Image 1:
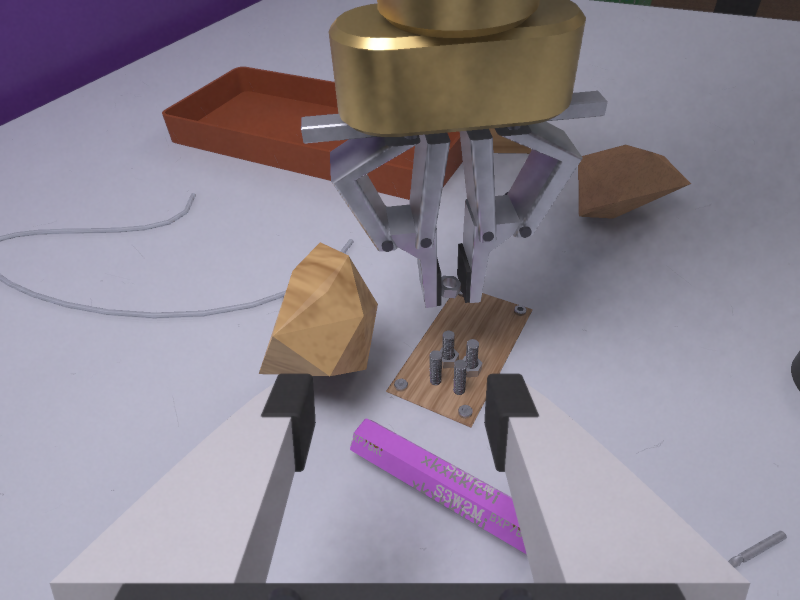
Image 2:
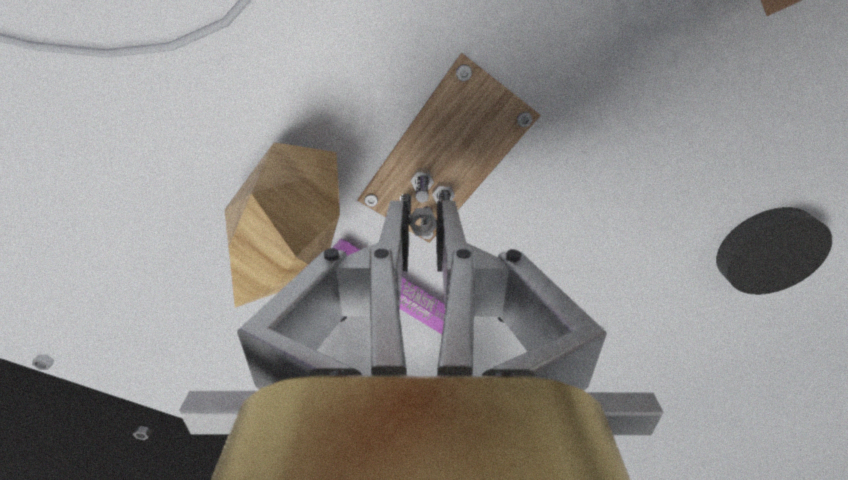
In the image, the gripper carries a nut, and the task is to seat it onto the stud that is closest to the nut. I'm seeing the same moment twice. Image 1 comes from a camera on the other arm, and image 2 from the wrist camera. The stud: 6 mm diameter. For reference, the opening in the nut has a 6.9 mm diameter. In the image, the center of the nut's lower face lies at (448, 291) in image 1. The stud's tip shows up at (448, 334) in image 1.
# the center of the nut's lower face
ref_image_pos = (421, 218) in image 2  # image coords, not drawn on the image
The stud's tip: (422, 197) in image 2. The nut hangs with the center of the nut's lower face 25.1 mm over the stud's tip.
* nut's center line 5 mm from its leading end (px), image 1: (449, 283)
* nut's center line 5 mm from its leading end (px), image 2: (423, 225)
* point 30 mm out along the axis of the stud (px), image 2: (421, 234)
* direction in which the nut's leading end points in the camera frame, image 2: [-0.14, -0.56, 0.81]
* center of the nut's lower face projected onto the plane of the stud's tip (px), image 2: (422, 188)
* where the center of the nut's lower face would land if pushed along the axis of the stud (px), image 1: (447, 328)

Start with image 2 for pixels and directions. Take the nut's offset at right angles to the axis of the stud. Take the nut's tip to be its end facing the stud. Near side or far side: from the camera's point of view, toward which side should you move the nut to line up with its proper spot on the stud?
Far side

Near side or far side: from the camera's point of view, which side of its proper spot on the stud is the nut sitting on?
Near side

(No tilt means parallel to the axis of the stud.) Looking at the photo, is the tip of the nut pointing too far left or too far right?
It's pointing too far left.
